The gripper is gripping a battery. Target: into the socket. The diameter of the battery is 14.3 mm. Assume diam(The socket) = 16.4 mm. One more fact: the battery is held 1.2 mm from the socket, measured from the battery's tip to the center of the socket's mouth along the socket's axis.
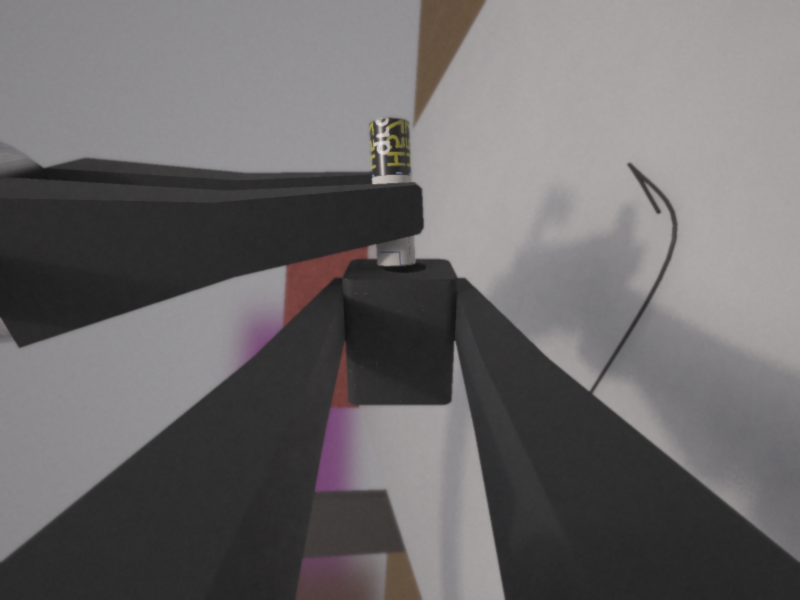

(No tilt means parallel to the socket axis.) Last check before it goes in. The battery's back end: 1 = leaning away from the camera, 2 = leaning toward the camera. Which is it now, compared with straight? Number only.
1

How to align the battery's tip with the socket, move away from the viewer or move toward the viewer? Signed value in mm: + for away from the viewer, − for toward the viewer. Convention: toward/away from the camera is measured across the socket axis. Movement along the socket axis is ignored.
1.0

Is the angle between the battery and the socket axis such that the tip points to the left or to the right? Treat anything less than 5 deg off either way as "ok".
ok

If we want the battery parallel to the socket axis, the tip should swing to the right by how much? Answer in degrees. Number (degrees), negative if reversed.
-3
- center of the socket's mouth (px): [404, 266]
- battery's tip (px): [396, 264]
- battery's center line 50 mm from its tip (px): [389, 122]
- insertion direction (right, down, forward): [0.00, 0.95, 0.32]
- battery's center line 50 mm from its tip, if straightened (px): [395, 118]
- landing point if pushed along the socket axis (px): [396, 267]
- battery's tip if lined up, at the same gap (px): [404, 263]
